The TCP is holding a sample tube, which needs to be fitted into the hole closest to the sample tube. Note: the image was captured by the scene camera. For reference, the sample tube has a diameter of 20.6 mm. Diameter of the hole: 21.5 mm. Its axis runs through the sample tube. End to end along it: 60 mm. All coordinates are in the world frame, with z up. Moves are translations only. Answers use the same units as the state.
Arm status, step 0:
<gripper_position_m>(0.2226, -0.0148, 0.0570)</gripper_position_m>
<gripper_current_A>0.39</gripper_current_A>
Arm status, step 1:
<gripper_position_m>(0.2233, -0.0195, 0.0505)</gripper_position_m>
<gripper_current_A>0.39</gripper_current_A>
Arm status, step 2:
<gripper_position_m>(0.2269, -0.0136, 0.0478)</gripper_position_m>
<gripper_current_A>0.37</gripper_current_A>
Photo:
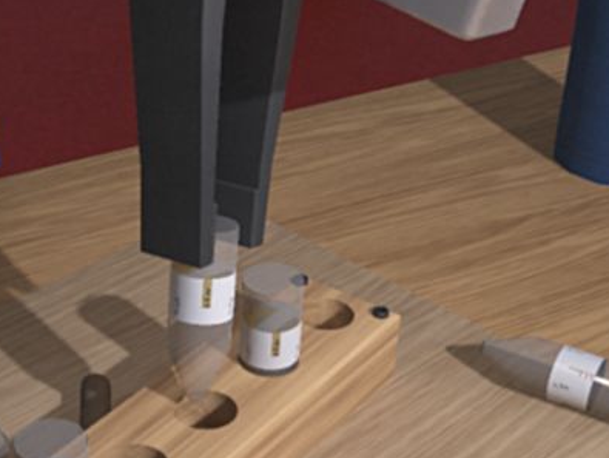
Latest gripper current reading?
0.37 A
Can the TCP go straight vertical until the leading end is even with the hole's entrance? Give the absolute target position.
(0.2269, -0.0136, 0.0433)
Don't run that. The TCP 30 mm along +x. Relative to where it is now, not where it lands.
(0.0300, 0.0000, 0.0000)
